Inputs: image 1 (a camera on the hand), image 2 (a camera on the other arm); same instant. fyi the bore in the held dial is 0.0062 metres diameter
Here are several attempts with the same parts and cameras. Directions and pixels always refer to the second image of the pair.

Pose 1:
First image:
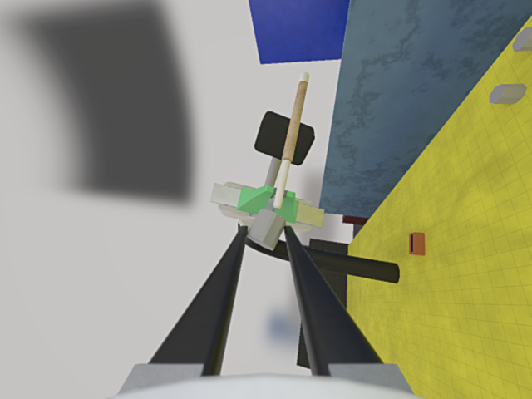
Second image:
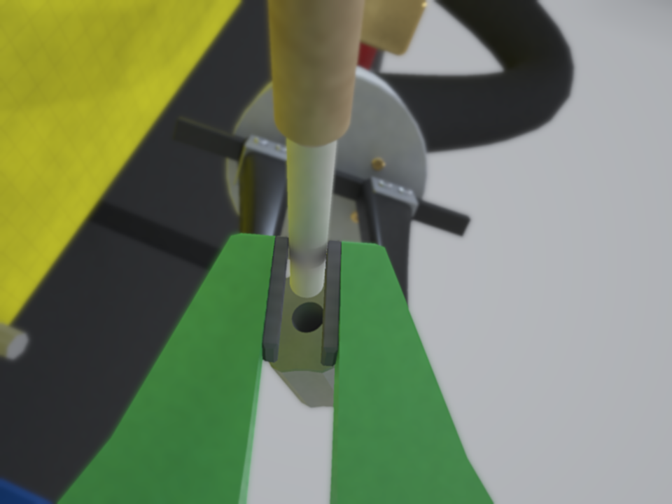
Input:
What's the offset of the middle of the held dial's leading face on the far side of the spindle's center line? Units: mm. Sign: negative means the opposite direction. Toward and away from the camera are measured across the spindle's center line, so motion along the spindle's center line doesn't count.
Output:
-3.8

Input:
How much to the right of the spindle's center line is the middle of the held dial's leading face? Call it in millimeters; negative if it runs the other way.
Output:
+0.5
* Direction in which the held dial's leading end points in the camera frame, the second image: [-0.20, -0.52, -0.83]

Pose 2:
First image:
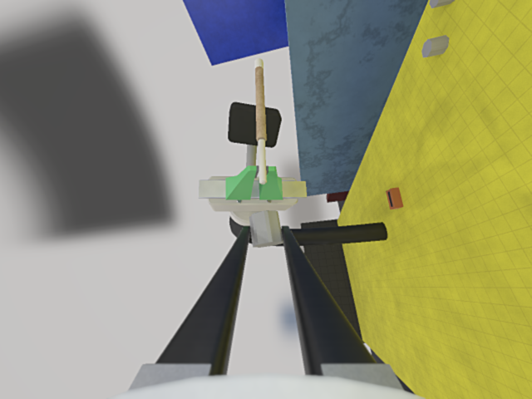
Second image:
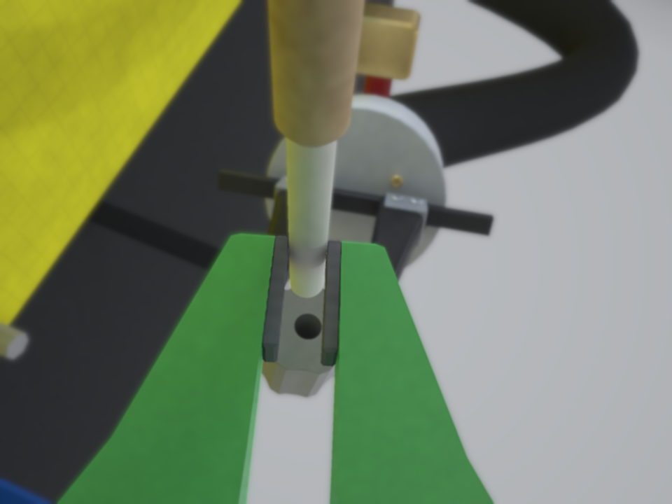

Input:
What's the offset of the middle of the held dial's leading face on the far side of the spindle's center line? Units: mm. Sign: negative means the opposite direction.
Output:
+3.4

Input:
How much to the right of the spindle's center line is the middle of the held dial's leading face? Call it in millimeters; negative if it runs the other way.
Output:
+0.6
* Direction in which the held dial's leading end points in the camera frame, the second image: [0.17, -0.46, -0.87]
